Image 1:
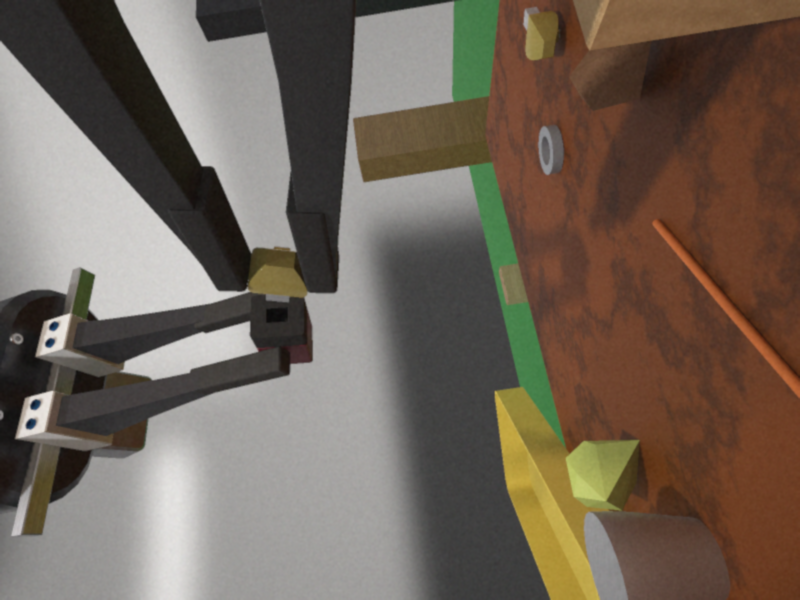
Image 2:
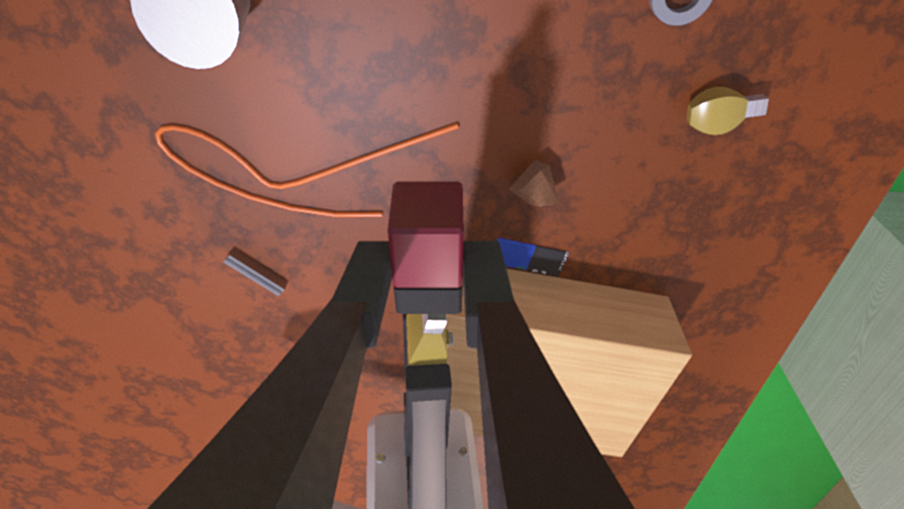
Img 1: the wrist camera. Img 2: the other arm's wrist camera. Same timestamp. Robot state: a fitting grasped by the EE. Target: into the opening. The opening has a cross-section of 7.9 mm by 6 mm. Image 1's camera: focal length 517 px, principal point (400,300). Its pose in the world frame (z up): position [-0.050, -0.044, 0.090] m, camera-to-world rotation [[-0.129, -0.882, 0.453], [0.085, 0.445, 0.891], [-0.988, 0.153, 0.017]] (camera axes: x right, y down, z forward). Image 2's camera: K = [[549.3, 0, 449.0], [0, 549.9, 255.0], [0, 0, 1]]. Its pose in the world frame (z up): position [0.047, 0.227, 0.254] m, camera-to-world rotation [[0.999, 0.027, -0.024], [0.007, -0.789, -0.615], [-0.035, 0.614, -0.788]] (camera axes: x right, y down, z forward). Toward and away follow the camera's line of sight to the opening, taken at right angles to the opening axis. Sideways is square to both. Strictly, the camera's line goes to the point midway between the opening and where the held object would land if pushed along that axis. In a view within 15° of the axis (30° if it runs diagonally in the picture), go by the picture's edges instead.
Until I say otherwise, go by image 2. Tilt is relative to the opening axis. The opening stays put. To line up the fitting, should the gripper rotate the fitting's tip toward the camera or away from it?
Rotate the tip 12° away from the camera.
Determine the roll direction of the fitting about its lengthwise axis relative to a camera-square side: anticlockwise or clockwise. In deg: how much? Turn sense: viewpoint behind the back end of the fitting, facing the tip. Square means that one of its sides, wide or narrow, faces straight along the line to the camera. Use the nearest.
clockwise, 20°
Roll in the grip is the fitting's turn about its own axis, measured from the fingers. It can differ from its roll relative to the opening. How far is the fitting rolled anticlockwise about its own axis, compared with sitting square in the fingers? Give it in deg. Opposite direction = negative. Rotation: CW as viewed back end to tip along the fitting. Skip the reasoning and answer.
-1
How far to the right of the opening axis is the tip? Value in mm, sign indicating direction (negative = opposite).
+1.7
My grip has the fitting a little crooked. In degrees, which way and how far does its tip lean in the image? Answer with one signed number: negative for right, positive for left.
-10°
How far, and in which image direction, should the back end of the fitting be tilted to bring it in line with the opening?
10° to the right
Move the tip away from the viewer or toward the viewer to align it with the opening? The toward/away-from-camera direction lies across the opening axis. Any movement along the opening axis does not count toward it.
toward
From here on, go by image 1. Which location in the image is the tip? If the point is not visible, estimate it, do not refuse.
(278,293)
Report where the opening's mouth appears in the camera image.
(277,314)
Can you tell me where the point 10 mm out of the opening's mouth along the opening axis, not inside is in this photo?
(272,302)
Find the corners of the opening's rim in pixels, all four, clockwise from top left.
(266,308), (288,306), (288,321), (266,322)
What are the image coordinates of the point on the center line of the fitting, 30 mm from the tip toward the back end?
(280,262)
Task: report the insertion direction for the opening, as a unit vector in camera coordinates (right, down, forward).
[-0.03, 0.46, 0.89]
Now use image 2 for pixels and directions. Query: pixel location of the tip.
(436,309)
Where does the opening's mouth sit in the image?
(429,286)
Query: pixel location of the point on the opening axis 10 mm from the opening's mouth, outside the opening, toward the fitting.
(430,309)
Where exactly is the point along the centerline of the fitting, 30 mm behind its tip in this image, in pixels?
(422,350)
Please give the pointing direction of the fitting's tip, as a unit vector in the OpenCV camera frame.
[0.18, -0.55, -0.82]
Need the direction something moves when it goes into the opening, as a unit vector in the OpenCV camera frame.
[0.00, -0.71, -0.70]
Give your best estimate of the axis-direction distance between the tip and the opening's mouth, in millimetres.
13.2 mm
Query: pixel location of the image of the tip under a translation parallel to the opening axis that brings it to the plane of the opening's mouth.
(435,279)
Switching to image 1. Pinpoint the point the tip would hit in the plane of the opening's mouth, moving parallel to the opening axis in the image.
(284,310)
